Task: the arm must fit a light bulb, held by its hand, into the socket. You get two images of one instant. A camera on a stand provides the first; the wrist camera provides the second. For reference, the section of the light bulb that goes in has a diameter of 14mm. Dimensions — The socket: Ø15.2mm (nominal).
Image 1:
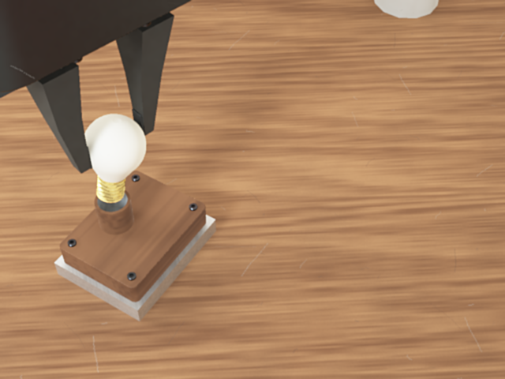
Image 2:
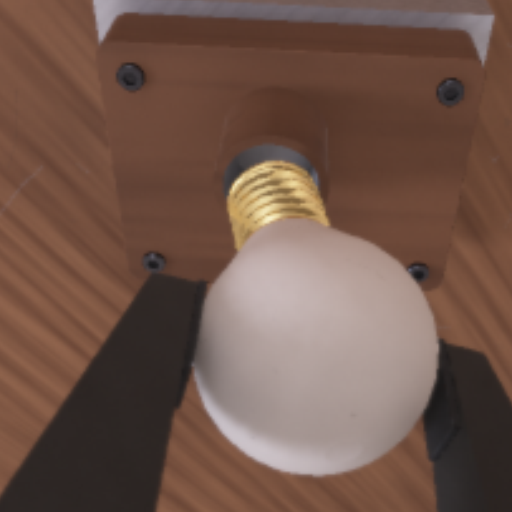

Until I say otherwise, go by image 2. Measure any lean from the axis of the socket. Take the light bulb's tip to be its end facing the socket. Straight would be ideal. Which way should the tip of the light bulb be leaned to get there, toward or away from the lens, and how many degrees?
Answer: Away from the lens, 4°
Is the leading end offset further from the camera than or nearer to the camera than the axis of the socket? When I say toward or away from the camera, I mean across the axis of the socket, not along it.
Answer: nearer
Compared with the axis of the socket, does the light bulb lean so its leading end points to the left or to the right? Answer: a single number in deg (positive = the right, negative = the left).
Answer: -13
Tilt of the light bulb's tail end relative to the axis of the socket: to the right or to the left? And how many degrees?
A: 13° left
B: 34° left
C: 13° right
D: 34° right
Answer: C
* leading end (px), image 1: [110, 194]
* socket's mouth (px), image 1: [112, 200]
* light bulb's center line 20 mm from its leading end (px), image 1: [113, 163]
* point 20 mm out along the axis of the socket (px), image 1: [106, 173]
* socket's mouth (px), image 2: [271, 187]
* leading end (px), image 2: [272, 196]
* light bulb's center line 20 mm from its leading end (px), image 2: [297, 286]
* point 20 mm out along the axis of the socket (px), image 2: [264, 266]
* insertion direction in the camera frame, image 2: [0.00, -0.67, 0.75]
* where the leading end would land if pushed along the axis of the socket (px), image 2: [273, 182]
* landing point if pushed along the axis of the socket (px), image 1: [111, 199]
